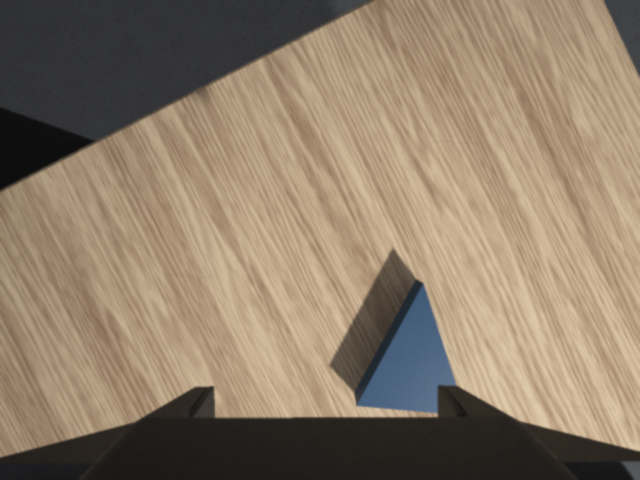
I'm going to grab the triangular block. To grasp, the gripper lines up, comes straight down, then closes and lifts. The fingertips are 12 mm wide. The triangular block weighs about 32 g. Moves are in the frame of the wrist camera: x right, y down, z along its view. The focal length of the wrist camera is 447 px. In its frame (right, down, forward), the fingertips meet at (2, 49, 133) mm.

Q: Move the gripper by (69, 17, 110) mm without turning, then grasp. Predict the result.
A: A finger hits the triangular block on the way in.

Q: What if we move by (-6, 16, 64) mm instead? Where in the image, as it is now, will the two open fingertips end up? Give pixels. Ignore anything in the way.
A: (235, 388) and (385, 387)

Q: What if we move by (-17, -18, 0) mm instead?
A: (159, 343) and (380, 341)

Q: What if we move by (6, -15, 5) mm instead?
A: (238, 351) and (451, 350)

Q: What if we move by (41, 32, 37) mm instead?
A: (345, 452) and (519, 451)

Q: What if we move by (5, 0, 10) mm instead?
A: (239, 393) and (446, 393)

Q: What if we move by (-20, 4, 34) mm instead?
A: (182, 382) and (359, 381)

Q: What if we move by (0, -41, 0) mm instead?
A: (215, 266) and (437, 264)

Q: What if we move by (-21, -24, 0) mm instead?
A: (144, 324) and (366, 323)
